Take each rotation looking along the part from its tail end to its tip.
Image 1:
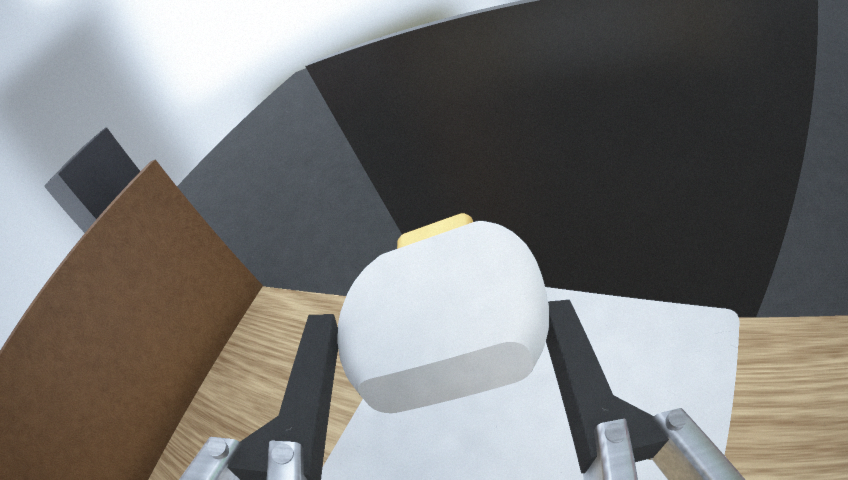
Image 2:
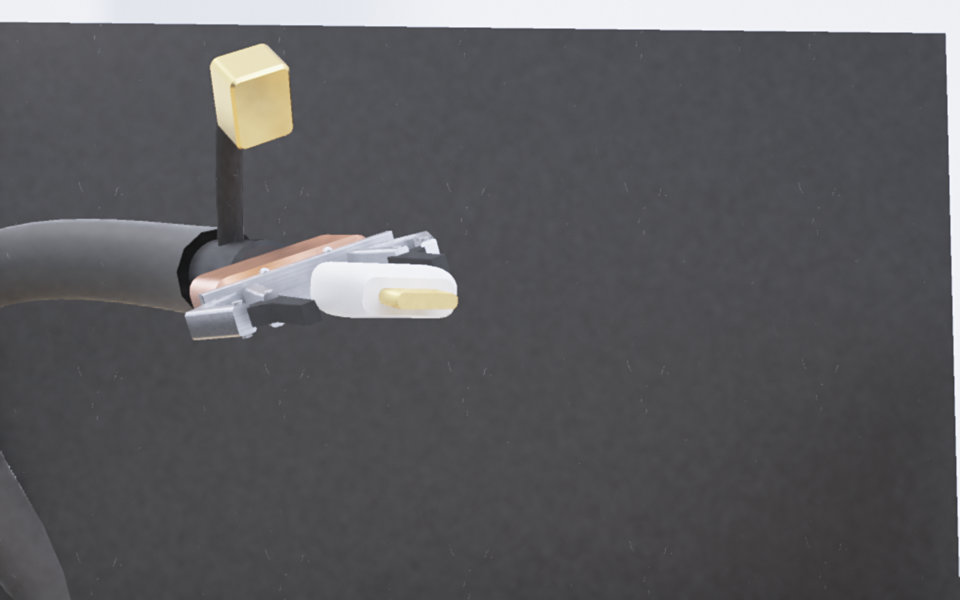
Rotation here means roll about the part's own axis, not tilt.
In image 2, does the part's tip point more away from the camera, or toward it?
toward
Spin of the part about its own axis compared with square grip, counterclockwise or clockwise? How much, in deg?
counterclockwise, 19.3 degrees
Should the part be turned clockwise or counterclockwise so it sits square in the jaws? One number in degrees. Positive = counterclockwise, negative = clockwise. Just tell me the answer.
-19.3
